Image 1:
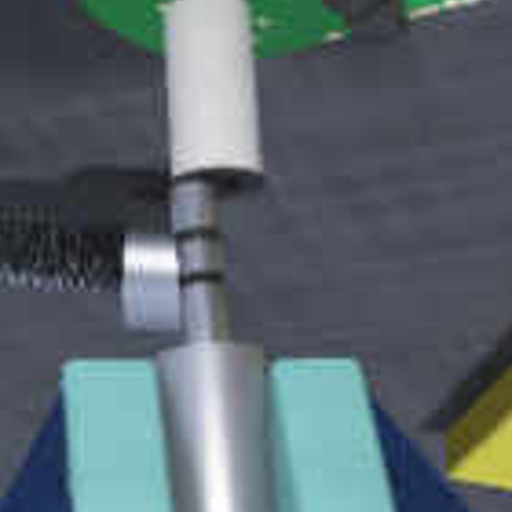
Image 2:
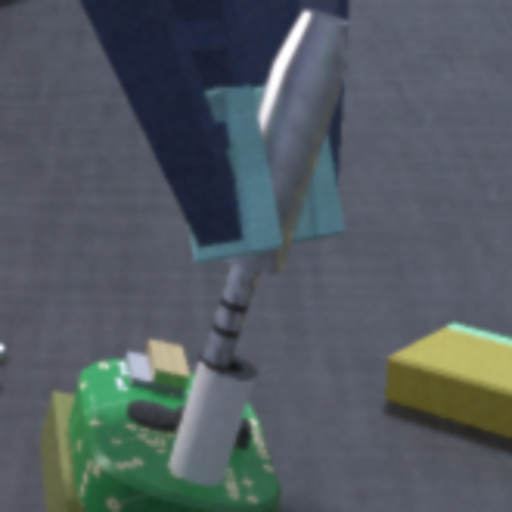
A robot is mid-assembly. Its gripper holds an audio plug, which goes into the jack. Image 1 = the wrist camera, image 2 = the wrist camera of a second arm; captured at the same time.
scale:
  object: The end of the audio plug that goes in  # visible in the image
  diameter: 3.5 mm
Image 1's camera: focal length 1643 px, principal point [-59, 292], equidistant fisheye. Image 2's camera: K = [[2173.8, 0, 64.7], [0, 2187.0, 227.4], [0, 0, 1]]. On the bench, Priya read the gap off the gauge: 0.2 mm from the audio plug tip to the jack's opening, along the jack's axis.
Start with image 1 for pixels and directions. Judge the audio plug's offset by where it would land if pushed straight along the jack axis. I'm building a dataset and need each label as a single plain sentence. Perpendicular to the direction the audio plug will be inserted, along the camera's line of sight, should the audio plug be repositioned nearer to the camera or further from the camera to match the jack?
It should be repositioned further from the camera.
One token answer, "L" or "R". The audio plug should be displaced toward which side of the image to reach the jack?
R
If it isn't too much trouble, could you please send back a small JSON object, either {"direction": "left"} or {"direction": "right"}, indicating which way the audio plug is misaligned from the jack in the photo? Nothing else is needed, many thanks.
{"direction": "left"}
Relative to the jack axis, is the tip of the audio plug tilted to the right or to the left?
Left
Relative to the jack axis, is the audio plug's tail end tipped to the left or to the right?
Right
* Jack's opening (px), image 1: [217, 183]
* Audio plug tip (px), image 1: [191, 183]
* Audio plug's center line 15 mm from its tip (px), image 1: [208, 369]
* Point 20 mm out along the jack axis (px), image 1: [229, 433]
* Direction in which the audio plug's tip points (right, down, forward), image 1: [-0.04, -0.96, 0.28]
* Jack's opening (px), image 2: [228, 365]
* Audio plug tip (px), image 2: [215, 364]
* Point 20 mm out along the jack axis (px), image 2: [272, 217]
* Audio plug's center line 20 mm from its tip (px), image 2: [263, 214]
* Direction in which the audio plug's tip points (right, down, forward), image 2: [-0.27, 0.92, 0.26]
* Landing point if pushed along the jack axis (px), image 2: [214, 365]
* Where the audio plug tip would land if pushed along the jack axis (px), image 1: [191, 180]
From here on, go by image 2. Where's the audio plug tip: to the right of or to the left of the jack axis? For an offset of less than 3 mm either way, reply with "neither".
neither
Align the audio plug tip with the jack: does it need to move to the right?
Yes
